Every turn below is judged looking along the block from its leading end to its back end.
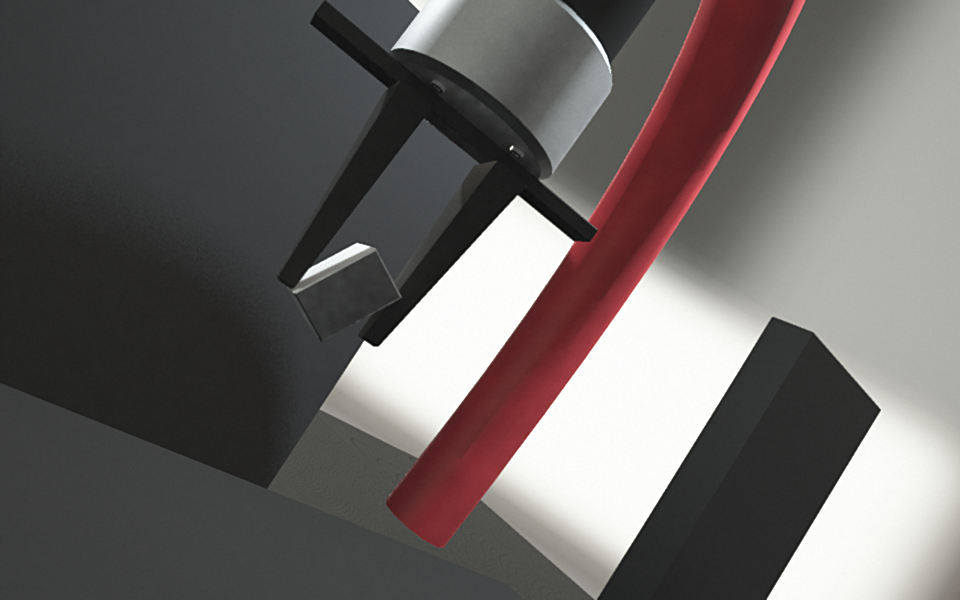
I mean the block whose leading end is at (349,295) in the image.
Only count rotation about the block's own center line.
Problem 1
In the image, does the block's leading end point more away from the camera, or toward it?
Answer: Toward
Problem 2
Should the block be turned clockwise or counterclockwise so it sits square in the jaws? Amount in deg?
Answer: 25 degrees counterclockwise
